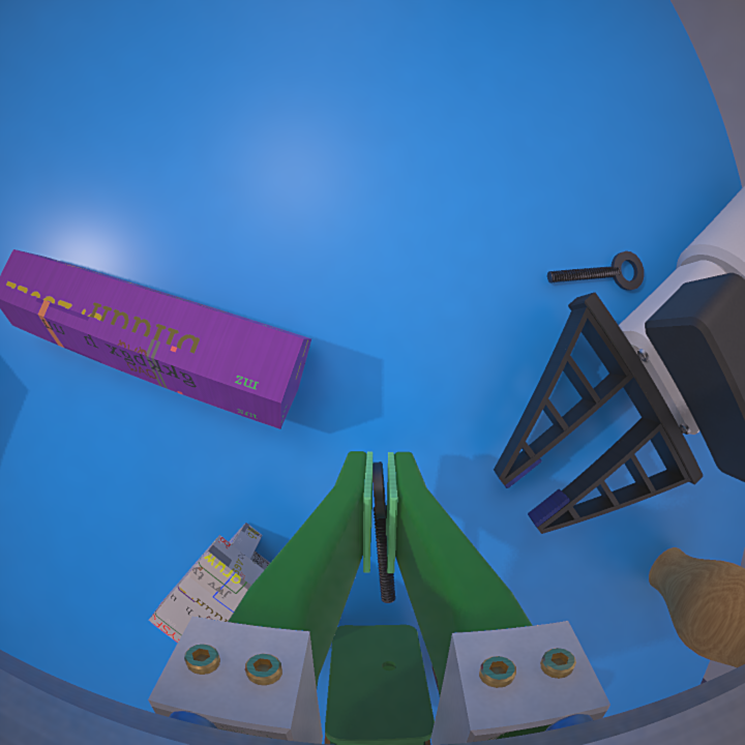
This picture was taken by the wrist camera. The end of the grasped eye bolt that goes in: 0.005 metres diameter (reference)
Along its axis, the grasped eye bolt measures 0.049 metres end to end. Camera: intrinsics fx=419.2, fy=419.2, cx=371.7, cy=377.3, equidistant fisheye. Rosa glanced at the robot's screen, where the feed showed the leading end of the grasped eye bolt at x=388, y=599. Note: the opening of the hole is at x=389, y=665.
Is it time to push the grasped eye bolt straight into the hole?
Not yet. Swing the grasped eye bolt's tail end 5° right, pivoting on its tip. Move the grasped eye bolt 1.1 mm right and 5.3 mm closer to the camera. Then push it straight in.
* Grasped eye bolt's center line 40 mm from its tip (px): x=379, y=491
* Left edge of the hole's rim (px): x=381, y=665
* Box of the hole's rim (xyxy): [381, 661, 396, 670]
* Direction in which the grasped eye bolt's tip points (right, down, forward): [0.08, 0.99, 0.10]
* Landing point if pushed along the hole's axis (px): x=386, y=656
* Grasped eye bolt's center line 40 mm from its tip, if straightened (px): x=391, y=491
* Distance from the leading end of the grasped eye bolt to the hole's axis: 5.4 mm
